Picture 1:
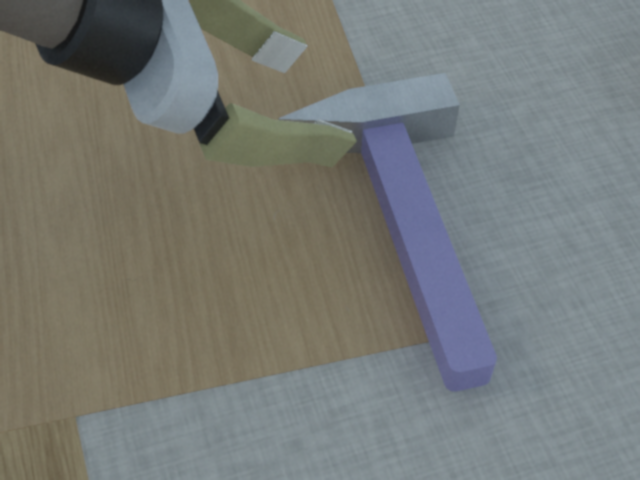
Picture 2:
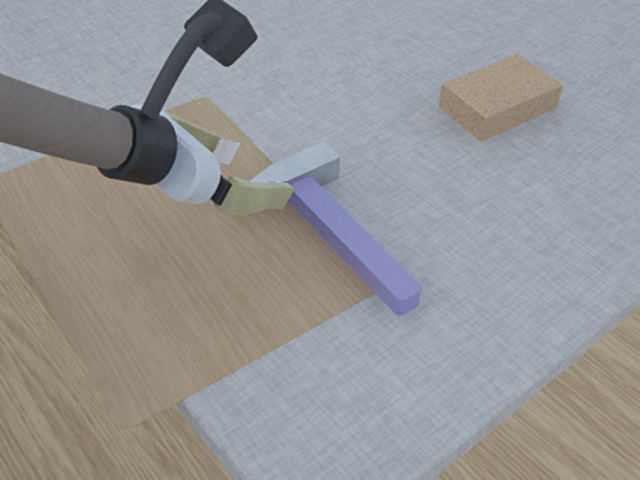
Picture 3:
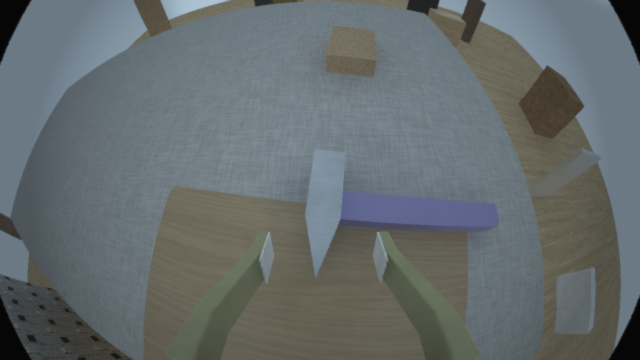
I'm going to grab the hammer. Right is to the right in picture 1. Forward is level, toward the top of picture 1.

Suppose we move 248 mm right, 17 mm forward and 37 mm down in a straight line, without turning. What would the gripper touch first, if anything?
The hammer
